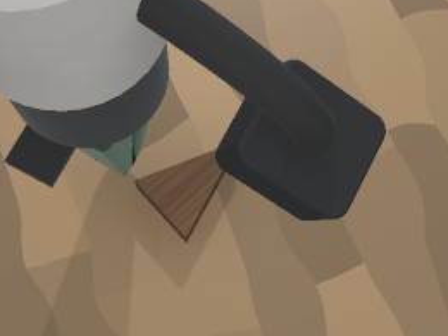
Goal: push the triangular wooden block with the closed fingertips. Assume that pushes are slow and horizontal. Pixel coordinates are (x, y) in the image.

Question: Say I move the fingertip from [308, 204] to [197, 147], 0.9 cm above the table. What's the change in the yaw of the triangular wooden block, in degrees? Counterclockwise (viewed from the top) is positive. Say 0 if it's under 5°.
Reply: 49
